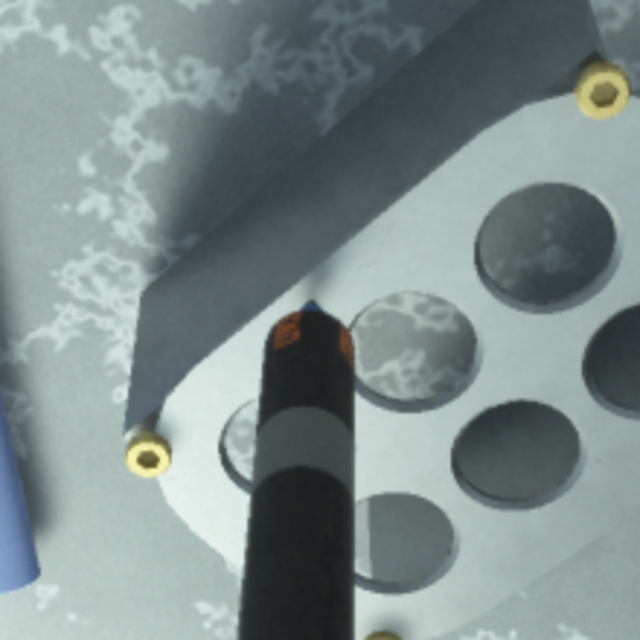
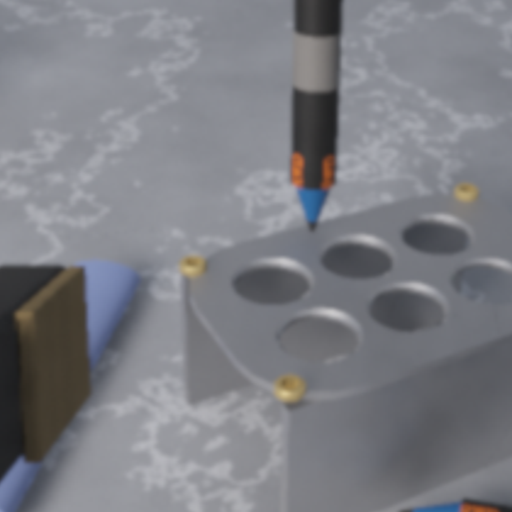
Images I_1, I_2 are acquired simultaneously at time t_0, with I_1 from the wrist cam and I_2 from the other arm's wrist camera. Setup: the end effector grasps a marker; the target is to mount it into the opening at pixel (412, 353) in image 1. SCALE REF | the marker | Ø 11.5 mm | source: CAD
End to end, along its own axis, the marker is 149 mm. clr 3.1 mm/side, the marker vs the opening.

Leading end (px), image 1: [311, 303]
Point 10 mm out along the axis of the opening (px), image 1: [416, 394]
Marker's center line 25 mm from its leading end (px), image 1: [307, 391]
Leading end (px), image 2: [312, 230]
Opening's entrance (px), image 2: [358, 256]
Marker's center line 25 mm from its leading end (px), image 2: [314, 139]
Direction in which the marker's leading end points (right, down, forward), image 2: [-0.05, 0.92, 0.40]
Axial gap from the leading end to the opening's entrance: 0.0 cm
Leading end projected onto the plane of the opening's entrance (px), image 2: [312, 231]
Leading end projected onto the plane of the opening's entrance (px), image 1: [311, 302]

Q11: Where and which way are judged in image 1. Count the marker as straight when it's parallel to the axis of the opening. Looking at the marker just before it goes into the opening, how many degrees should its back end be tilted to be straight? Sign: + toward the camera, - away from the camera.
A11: -6°

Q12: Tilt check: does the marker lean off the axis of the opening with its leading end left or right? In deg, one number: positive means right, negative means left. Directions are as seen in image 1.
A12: 1

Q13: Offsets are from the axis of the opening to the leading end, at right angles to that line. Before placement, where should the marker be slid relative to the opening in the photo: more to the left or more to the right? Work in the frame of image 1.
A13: It should be slid more to the right.

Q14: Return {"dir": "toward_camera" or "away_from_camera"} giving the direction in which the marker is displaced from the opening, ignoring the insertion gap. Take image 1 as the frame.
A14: {"dir": "toward_camera"}

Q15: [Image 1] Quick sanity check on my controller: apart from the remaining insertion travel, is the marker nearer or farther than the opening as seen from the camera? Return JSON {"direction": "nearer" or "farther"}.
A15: {"direction": "nearer"}
